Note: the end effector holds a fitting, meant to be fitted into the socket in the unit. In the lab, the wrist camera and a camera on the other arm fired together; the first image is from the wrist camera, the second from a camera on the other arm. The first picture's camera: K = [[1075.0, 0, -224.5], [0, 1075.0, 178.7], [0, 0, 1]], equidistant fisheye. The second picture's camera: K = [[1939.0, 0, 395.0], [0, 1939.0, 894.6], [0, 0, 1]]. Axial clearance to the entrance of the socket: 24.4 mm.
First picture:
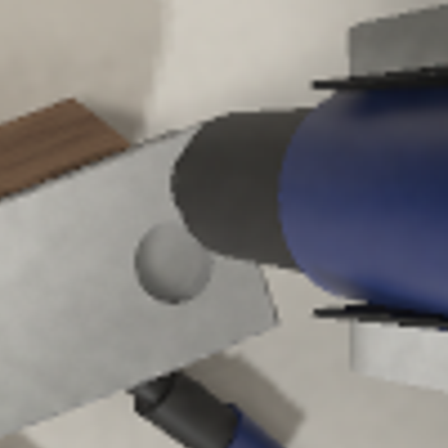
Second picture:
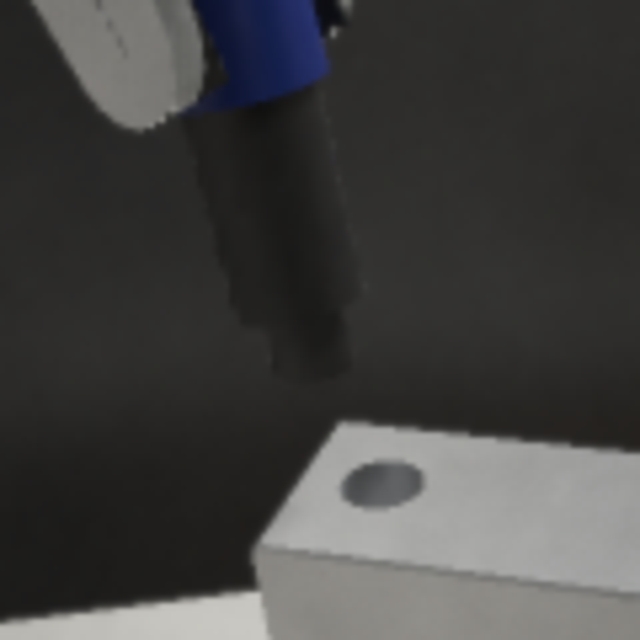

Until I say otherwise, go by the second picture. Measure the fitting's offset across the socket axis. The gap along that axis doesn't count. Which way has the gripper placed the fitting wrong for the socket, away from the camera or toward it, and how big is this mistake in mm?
Toward the camera, 8.5 mm.
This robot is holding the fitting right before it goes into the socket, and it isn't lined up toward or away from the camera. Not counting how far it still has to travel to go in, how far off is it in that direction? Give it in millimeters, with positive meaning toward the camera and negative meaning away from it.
+8.5 mm
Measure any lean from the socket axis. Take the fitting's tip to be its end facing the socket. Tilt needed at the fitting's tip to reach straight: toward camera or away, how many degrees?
Away, 12°
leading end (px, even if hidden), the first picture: [206, 182]
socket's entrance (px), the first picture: [174, 262]
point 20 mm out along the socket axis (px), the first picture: [207, 266]
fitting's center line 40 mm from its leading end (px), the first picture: [386, 195]
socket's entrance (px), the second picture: [382, 484]
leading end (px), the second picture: [316, 371]
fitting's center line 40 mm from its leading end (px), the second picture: [239, 58]
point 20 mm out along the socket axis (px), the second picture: [366, 361]
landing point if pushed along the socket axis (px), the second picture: [338, 523]
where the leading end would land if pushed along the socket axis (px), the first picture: [166, 190]
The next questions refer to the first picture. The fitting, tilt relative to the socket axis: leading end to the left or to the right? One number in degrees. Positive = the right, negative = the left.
-12
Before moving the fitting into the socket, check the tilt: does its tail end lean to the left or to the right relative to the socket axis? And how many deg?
right, 12°
